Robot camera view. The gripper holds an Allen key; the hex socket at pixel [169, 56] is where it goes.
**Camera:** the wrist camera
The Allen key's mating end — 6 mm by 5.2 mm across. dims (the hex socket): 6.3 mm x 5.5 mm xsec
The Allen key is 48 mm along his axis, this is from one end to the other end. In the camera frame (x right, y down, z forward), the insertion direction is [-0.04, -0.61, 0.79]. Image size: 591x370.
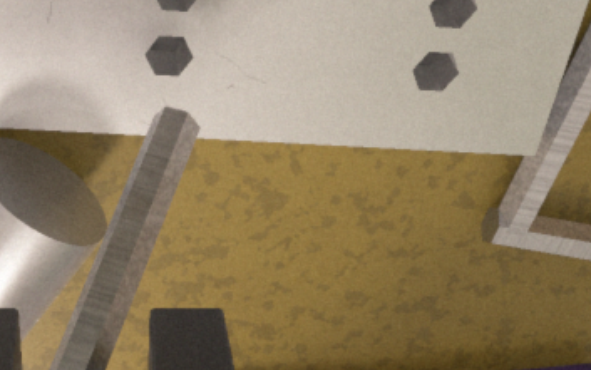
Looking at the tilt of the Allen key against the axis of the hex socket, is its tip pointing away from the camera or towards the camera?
towards

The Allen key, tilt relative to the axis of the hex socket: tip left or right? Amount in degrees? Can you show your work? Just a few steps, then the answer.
Tip at (178, 119)
30 mm back along its center line: (92, 333)
If it were straight, that would be at (202, 263)
The difference has a component of 126.2 px left
At about 9.36 px/mm, that's 126.2 / 9.36 = 13.5 mm
Its tail end leans asin(13.5 / 30) = 27° that way, so its tip points right
So: right, 27°

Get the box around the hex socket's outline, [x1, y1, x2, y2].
[145, 35, 192, 76]

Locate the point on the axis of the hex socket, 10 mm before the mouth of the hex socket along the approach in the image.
(175, 92)

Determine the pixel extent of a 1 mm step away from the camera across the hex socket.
7.2

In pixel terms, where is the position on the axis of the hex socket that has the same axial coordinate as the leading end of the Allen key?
(176, 96)

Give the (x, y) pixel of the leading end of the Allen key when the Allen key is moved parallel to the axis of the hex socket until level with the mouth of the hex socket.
(171, 78)
